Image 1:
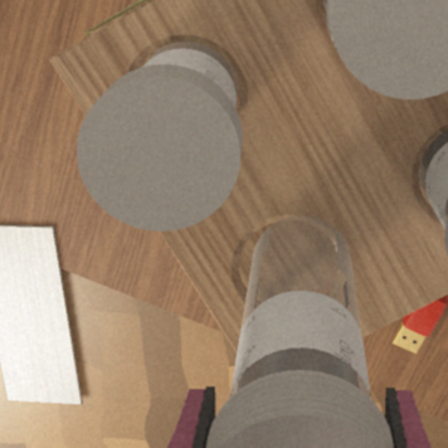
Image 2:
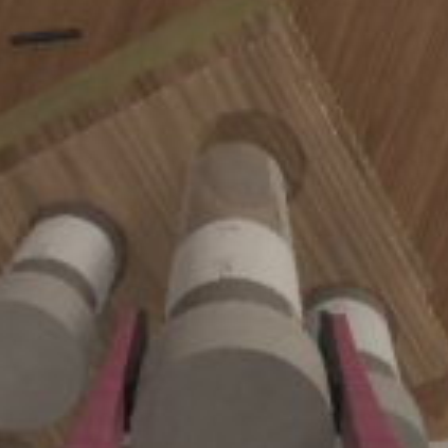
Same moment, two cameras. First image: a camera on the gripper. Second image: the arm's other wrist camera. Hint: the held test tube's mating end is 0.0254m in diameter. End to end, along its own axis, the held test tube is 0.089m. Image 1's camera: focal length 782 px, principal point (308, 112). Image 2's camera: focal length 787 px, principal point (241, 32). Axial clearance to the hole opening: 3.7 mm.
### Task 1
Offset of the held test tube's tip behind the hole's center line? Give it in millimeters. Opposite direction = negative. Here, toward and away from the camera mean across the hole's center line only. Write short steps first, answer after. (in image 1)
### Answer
Image 1: tip at (301, 260), hole at (289, 269)
Image 2: tip at (234, 186), hole at (247, 166)
Let g be the gap along the axis, d the offset away from image 1's camera, and s the offset to the right in image 1
s ≈ 3.4 mm
In image 1 it looks -2.0 mm out along the axis: 0.43 g + 0.9 d - 0.02 s = -2.0
In image 2 it looks 5.5 mm out along the axis: 0.36 g - 0.92 d + 0.14 s = 5.5
Solving: g = 3.8 mm, d = -4.0 mm
=> -4.0

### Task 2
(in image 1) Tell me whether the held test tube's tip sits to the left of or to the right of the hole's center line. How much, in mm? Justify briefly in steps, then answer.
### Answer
Tip at (301, 260), hole at (289, 269)
Gap along the axis ≈ 3.7 mm
Pushed straight in, it lands at (301, 254)
Its miss has a component of 13.0 px to the right
Scale that way ≈ 3.78 px/mm
Offset = 13.0 / 3.78 = 3.4 mm
=> right, 3.4 mm

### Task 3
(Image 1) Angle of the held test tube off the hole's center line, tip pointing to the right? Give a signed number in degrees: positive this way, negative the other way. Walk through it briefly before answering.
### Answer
Tip at (301, 260)
50 mm back along its center line: (300, 363)
If it were straight, that would be at (312, 368)
The difference has a component of 11.2 px to the left
At about 5.06 px/mm, that's 11.2 / 5.06 = 2.2 mm
Its back end leans asin(2.2 / 50) = 3° that way, so its tip points to the right
=> 3

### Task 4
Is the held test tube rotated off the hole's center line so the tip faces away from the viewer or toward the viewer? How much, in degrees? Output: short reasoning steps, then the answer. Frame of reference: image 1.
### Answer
Tip at (301, 260)
50 mm back along its center line: (300, 363)
If it were straight, that would be at (312, 368)
The difference has a component of 5.7 px toward the viewer
At about 4.5 px/mm, that's 5.7 / 4.5 = 1.3 mm
Its back end leans asin(1.3 / 50) = 1° that way, so its tip points away from the viewer
=> away, 1°
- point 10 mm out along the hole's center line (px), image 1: (290, 286)
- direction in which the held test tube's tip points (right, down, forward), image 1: [0.00, -0.22, 0.97]
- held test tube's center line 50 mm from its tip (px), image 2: (233, 292)
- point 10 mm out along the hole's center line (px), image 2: (246, 181)
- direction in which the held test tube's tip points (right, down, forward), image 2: [0.00, -0.22, 0.97]
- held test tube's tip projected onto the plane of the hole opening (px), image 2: (235, 181)

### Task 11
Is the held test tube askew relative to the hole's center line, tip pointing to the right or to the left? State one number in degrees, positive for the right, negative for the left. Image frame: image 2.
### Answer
-3
